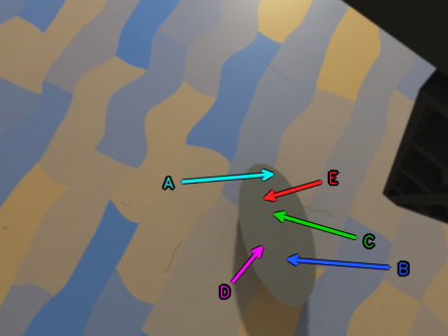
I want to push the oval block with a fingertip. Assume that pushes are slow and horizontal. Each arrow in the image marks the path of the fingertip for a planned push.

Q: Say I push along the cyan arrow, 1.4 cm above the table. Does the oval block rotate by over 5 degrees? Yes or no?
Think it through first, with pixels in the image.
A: The push goes from [182, 181] to [271, 174].
In the image, it goes mostly right.
The center of mass is at [274, 230].
The push's line passes above the center of mass.
Pushing right, above the center of mass, turns it clockwise.
Answer: Yes
